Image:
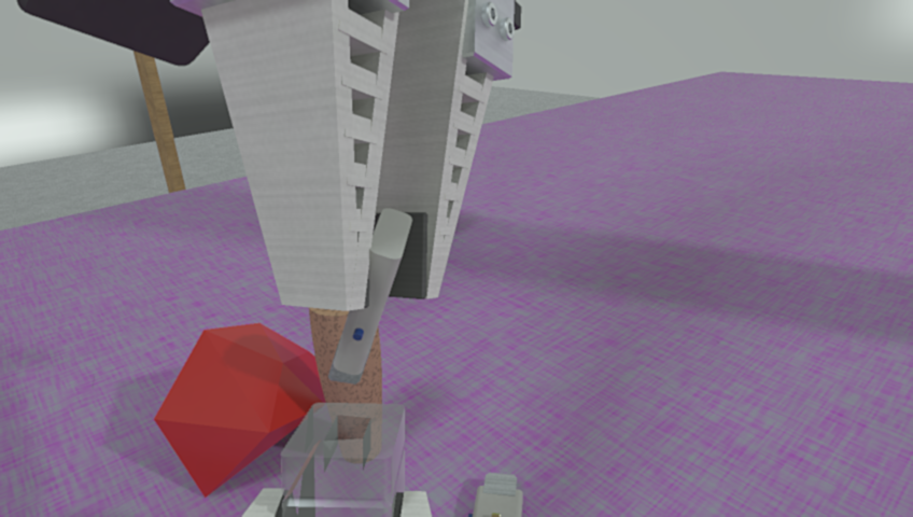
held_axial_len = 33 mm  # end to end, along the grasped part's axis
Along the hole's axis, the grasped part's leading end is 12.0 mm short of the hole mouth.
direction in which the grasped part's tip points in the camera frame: [-0.32, 0.79, 0.52]
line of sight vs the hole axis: 65.9 degrees
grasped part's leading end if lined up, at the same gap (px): (348, 368)
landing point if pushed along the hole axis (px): (348, 427)
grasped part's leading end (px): (347, 368)
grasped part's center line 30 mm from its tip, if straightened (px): (345, 214)

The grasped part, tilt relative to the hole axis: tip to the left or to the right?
left

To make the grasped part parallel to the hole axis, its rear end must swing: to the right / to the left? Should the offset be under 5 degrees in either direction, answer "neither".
left

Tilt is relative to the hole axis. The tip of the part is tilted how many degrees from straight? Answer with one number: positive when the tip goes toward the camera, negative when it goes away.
-28.4°
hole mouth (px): (348, 427)
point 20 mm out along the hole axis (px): (347, 328)
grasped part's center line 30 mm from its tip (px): (387, 245)
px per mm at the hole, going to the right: 5.2
